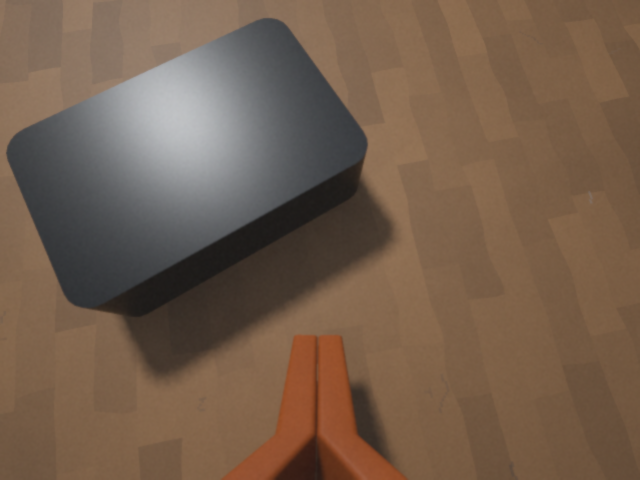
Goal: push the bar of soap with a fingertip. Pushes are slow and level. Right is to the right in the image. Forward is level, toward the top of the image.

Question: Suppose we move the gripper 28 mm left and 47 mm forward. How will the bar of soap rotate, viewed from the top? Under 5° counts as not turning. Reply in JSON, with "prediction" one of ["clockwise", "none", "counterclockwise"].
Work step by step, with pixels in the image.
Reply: The push goes from [317, 363] to [224, 200].
In the image, it goes mostly up.
The center of mass is at [202, 167]. Projected to the push's height, it's at [204, 171].
The push's line passes through the center of mass.
Pushing up, through the center of mass, slides it with almost no turn.
Answer: {"prediction": "none"}
